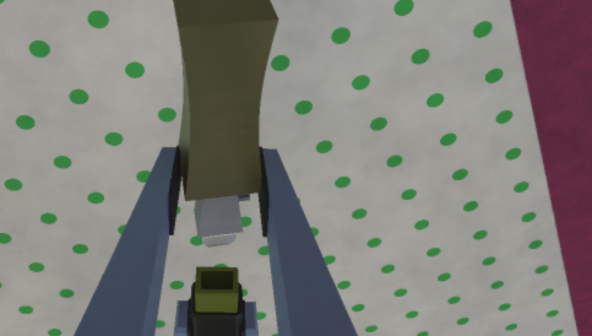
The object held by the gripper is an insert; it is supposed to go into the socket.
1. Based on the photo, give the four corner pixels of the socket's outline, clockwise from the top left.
(201, 270), (232, 271), (233, 289), (200, 288)
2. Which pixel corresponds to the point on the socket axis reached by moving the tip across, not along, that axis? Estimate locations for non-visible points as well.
(217, 246)
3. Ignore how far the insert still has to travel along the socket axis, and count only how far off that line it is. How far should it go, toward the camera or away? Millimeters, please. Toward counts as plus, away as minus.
+1.9 mm
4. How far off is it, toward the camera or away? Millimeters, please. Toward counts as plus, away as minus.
-1.9 mm
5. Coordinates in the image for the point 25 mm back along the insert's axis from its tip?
(218, 174)
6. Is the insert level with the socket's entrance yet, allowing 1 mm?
no
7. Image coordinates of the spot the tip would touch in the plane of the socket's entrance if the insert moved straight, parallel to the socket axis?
(217, 273)
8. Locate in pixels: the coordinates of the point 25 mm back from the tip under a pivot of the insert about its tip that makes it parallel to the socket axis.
(218, 174)
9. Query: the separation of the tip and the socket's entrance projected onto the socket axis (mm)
14.8
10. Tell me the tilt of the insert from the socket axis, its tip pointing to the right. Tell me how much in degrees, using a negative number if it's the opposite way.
0
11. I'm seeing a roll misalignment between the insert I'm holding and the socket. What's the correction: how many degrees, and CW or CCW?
10° CW
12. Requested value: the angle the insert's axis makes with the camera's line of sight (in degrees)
35
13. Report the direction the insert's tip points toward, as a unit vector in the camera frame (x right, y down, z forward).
[0.00, 0.80, 0.60]
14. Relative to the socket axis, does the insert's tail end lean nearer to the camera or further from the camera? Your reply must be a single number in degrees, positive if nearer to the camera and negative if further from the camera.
0
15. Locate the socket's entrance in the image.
(216, 279)
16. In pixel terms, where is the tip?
(217, 240)
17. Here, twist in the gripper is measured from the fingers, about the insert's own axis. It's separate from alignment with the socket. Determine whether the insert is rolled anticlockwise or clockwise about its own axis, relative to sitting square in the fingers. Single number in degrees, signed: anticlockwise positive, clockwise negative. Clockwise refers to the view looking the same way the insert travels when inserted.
10
